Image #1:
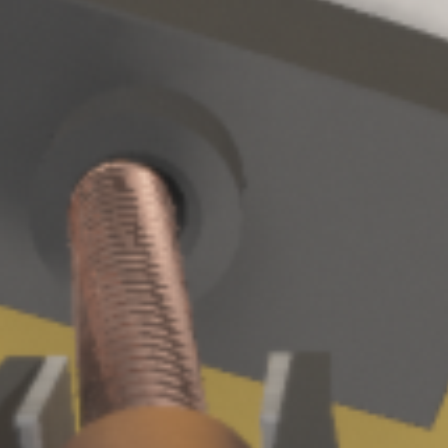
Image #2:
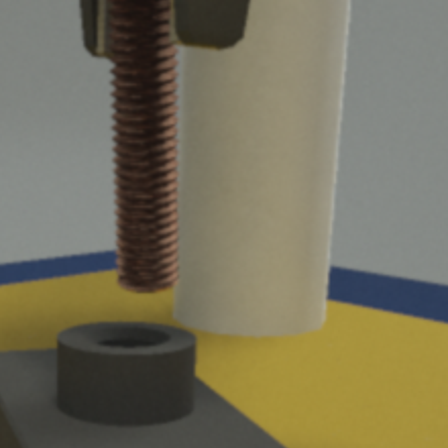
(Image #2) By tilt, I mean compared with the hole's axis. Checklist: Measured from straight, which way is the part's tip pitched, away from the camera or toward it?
The tip is pitched 11° away from the camera.

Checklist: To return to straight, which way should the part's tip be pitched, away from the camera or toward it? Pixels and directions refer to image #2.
The tip should be pitched 11° toward the camera.

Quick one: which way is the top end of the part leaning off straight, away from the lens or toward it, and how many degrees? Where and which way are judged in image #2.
Toward the lens, 11°

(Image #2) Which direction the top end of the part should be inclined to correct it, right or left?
It should be inclined to the right.

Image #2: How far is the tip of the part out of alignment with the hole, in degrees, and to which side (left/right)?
2 degrees, right

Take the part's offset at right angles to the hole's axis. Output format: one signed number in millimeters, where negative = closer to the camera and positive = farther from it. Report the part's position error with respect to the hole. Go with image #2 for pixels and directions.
3.3

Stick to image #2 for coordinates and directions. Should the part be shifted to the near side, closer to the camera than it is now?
Yes

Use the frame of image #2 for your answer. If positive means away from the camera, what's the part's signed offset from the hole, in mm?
+3.3 mm

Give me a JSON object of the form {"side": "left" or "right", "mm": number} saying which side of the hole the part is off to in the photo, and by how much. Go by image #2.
{"side": "right", "mm": 3.7}

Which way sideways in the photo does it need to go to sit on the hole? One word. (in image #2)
left

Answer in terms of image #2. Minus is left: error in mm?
3.7 mm
